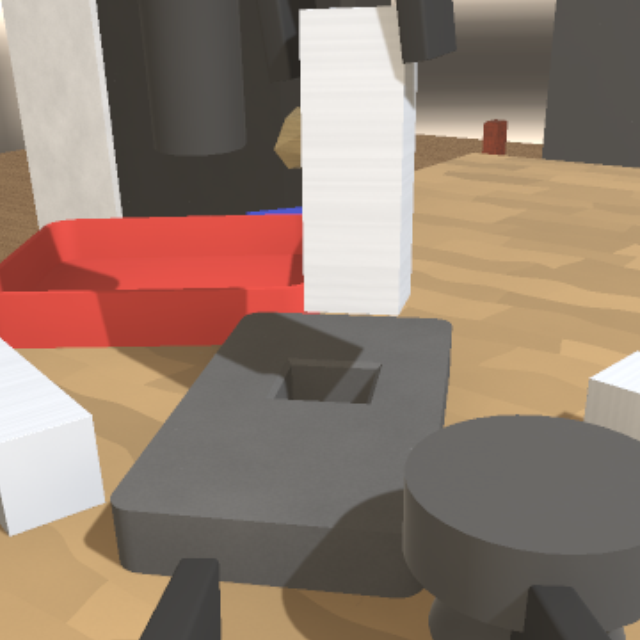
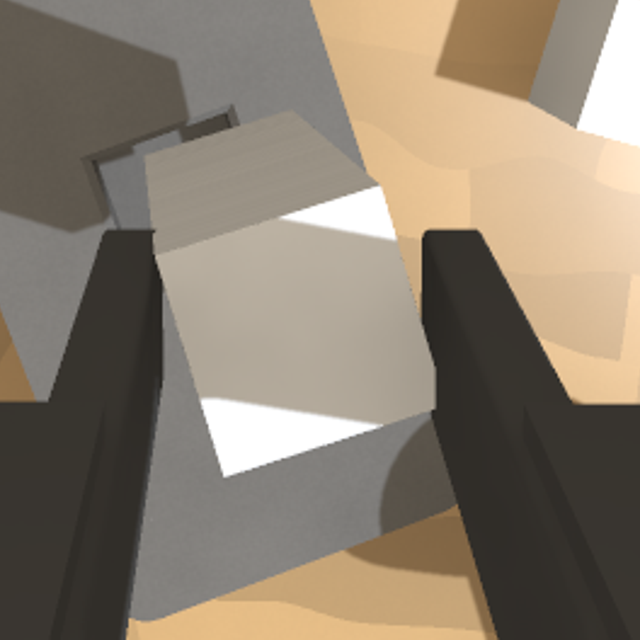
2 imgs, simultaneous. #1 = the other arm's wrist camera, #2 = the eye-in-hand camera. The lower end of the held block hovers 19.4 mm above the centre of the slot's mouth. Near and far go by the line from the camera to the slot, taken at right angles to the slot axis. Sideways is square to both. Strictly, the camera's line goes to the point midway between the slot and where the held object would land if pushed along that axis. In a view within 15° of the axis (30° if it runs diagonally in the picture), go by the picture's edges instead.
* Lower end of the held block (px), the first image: [359, 302]
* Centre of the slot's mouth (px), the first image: [326, 379]
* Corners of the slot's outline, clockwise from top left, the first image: [291, 360], [377, 364], [365, 401], [272, 396]
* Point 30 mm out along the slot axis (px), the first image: [324, 261]
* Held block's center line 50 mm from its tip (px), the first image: [360, 76]
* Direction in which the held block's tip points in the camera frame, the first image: [0.02, 0.93, 0.37]
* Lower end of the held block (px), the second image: [240, 205]
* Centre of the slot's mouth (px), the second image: [183, 204]
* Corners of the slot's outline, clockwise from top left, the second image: [91, 162], [227, 113], [273, 244], [139, 293]
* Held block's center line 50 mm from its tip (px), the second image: [284, 296]
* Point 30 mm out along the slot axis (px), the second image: [201, 264]
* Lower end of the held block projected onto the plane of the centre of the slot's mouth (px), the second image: [224, 171]
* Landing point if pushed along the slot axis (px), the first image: [359, 377]
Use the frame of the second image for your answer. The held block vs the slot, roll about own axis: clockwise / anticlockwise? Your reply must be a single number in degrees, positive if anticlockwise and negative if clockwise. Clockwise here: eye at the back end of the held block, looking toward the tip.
-2
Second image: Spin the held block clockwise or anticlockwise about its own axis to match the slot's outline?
Anticlockwise
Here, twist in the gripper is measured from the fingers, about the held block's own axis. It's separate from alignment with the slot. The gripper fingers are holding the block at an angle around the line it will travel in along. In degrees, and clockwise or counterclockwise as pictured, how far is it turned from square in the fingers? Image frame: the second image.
17 degrees, counterclockwise
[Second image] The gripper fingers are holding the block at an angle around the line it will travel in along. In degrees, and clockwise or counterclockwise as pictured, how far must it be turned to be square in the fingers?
17 degrees, clockwise
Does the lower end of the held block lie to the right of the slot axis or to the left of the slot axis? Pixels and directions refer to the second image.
Right
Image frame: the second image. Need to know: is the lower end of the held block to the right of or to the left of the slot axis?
Right
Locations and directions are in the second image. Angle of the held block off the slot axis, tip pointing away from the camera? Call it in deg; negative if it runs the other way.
5
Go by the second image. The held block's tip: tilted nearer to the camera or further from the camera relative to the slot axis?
Further
